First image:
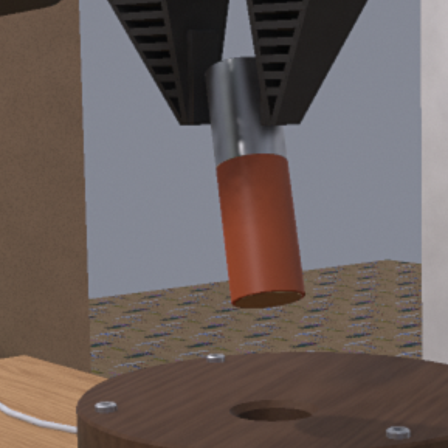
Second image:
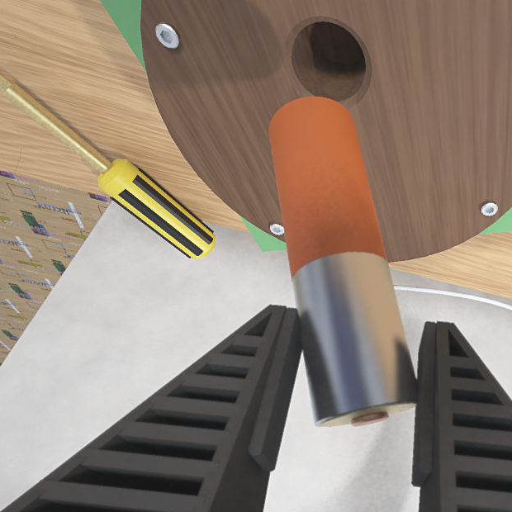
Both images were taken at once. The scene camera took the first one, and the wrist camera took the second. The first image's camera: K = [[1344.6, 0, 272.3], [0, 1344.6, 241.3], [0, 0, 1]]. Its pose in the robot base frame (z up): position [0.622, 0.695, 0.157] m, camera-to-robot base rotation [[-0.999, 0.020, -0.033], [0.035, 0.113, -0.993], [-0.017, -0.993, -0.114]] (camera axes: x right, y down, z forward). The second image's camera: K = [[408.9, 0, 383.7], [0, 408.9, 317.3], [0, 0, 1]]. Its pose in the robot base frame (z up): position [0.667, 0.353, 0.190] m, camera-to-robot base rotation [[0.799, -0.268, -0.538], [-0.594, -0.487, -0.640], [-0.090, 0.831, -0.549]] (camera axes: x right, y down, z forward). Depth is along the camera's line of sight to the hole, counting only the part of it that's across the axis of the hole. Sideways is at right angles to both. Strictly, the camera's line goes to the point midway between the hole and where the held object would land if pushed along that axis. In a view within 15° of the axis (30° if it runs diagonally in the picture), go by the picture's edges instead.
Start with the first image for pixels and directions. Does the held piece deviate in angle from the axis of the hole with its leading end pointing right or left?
right

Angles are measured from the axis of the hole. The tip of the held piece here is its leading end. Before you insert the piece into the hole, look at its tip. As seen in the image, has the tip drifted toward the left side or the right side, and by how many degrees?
The right side, 6 degrees

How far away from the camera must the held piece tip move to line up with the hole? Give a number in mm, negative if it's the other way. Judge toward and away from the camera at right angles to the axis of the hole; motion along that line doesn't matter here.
-1

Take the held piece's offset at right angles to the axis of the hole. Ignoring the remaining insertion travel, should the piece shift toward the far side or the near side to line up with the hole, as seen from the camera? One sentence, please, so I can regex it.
It should shift toward the near side.

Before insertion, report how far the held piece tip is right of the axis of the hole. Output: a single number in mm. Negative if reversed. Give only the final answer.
-1

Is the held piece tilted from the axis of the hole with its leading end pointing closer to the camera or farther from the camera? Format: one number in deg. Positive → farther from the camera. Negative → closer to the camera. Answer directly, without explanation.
-22

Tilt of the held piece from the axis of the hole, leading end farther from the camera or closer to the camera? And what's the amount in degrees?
closer, 22 degrees
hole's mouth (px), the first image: [274, 410]
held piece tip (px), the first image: [268, 300]
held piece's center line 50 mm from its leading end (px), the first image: [247, 133]
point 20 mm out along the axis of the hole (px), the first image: [273, 340]
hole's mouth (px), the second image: [327, 68]
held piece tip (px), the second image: [312, 131]
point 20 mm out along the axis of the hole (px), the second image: [314, 106]
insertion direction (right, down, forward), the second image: [0.09, -0.83, 0.55]
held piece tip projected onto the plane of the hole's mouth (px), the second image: [332, 68]
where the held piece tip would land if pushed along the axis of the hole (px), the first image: [270, 409]

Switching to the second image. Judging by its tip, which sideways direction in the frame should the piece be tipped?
Right
